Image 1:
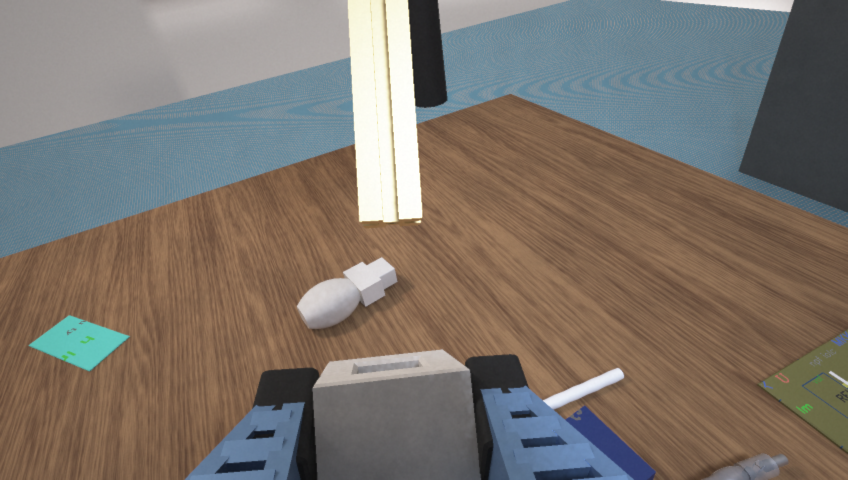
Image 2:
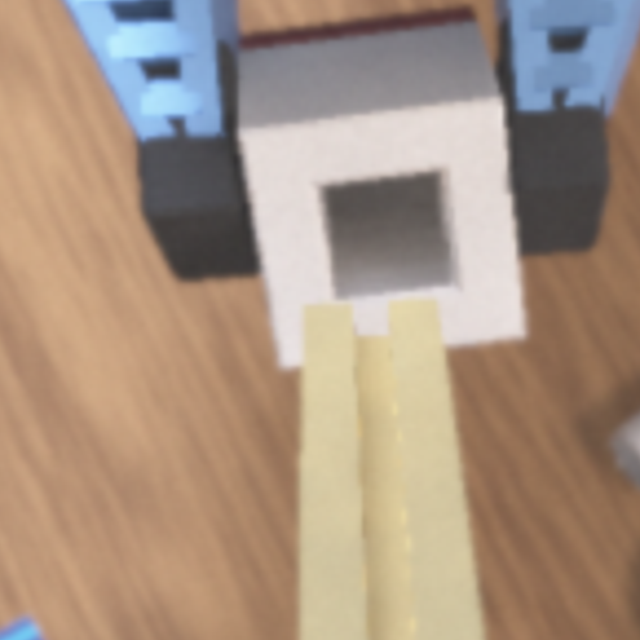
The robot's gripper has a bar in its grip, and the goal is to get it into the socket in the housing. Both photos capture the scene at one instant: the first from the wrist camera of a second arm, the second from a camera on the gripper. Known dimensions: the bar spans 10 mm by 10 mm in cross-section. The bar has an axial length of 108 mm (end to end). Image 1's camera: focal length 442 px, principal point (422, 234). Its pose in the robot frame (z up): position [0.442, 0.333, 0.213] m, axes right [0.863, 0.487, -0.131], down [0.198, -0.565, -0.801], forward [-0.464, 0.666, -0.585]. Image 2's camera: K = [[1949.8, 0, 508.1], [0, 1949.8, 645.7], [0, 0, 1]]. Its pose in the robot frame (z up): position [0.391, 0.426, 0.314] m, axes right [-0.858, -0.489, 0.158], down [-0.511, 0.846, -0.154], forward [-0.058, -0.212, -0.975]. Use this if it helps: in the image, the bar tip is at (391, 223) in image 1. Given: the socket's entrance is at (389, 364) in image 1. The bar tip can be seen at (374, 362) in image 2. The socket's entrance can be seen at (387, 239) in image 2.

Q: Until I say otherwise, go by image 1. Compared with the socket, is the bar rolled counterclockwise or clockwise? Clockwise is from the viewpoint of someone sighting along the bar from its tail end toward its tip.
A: Clockwise
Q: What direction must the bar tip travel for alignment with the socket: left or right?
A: Left
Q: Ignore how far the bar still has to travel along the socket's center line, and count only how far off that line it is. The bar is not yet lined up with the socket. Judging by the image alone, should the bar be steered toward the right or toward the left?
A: Toward the left
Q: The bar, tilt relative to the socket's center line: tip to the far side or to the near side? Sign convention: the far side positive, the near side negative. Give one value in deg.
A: 2
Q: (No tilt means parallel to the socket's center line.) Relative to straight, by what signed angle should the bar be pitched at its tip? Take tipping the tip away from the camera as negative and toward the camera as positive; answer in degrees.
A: +2°
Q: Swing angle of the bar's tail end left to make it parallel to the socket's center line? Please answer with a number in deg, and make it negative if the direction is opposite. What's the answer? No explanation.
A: 1
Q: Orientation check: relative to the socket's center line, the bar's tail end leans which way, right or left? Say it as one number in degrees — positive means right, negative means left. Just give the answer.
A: 1
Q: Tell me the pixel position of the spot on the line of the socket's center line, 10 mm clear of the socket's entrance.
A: (384, 302)
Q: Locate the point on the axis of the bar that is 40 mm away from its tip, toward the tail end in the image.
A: (378, 2)
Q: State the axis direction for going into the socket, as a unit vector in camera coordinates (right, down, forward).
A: [0.09, 0.99, -0.13]
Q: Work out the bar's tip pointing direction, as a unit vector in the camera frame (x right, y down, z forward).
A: [0.07, 0.99, -0.10]
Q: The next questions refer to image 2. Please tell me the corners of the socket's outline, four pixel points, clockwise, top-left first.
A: (316, 188), (441, 172), (455, 288), (334, 304)
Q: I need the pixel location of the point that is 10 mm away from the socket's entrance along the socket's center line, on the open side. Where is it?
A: (393, 288)
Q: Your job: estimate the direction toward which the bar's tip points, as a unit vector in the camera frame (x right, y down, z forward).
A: [-0.08, -0.54, 0.84]
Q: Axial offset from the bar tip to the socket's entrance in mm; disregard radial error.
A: 23 mm
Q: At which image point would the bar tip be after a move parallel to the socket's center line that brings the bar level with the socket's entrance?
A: (360, 241)
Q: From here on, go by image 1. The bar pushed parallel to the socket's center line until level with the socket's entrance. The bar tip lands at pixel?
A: (403, 362)
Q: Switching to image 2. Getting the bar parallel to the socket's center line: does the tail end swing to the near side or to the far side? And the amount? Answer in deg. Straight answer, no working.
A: Far side, 2°
